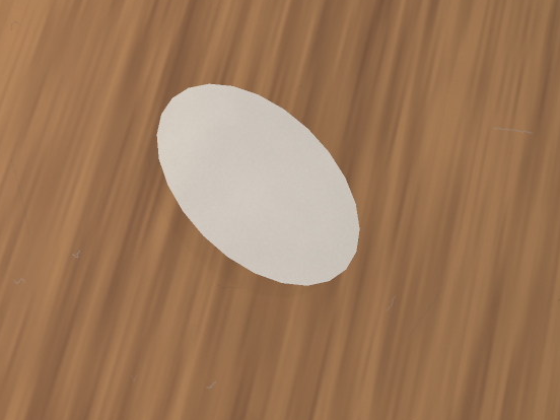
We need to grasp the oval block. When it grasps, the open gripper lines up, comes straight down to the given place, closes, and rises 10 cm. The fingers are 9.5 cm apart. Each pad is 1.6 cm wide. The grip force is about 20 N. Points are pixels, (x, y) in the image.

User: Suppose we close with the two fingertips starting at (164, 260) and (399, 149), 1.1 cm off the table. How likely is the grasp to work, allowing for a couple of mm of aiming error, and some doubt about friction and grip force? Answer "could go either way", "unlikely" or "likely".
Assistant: likely
